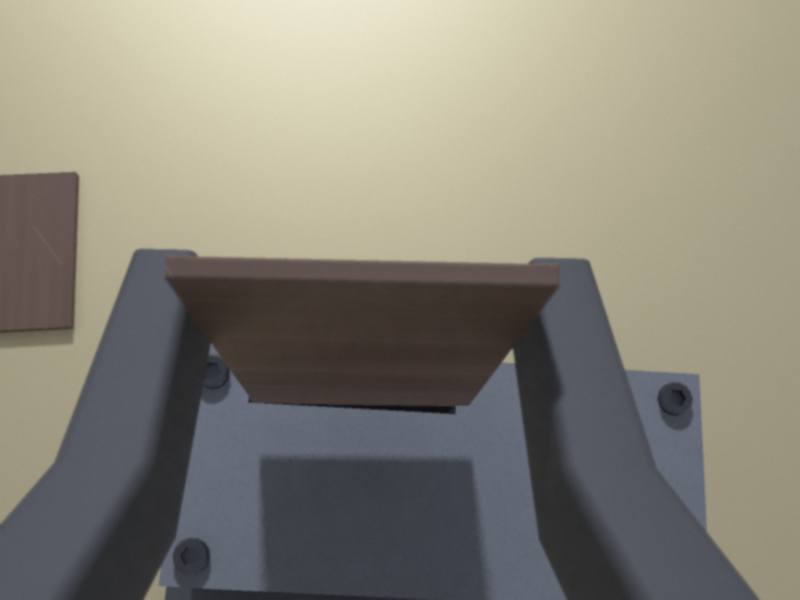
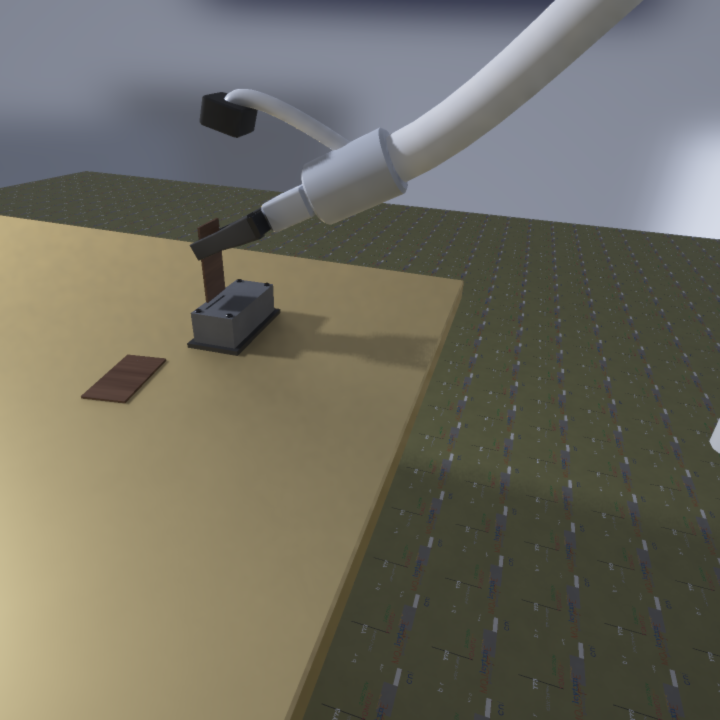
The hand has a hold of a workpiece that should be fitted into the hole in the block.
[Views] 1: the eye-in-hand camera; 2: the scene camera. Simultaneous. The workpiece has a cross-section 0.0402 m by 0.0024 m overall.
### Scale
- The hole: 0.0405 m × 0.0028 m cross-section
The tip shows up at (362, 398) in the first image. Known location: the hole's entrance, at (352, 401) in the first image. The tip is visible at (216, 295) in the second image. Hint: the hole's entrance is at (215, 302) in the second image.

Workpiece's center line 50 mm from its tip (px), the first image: (363, 334)
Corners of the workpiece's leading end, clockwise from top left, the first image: (254, 390), (468, 393), (468, 406), (253, 403)
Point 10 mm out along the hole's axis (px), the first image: (352, 392)
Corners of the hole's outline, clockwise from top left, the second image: (204, 309), (223, 295), (225, 295), (206, 309)
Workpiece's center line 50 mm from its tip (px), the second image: (211, 249)
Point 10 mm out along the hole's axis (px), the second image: (214, 293)
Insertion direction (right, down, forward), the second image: [-0.04, 0.87, 0.49]
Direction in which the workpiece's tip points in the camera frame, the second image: [-0.04, 0.87, 0.49]
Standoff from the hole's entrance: 6.7 mm
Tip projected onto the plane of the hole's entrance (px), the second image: (216, 301)
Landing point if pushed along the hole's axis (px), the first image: (361, 404)
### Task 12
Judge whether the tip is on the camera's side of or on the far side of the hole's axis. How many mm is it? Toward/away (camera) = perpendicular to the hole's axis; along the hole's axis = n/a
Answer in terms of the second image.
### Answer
Far side, 1.3 mm
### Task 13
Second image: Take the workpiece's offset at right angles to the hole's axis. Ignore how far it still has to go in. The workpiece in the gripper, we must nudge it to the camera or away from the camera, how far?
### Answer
To the camera, 1.3 mm.
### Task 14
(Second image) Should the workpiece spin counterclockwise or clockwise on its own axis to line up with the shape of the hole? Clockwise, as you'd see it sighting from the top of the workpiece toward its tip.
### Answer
Clockwise
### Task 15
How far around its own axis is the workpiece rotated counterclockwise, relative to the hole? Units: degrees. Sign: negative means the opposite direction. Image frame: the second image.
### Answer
2
